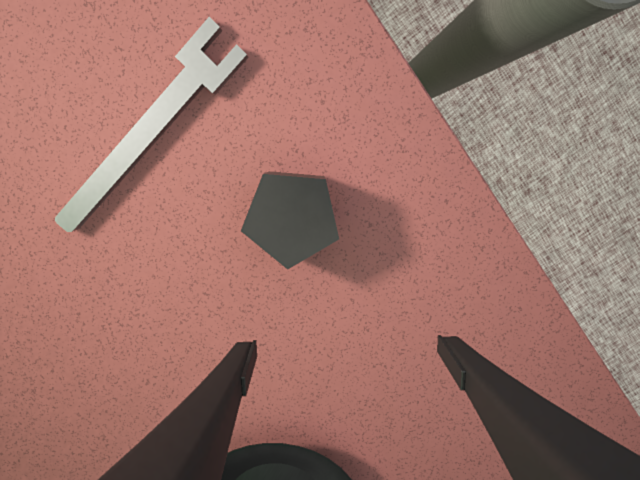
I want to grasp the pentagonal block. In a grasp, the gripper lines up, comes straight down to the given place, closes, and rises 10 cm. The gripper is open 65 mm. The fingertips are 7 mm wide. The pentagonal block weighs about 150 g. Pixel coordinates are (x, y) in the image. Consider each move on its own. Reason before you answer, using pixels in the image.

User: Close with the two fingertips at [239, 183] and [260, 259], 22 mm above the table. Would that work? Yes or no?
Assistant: Way in: clear.
The fingers overlap it by 21 mm from their tips.
They only catch its edge, so the first finger pushes it aside.
Answer: No

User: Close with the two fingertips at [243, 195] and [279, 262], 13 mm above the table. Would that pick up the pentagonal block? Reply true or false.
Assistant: Way in: clear.
The fingers overlap it by 31 mm from their tips.
They meet a corner or a slope.
That's too steep for friction to hold.
Answer: false
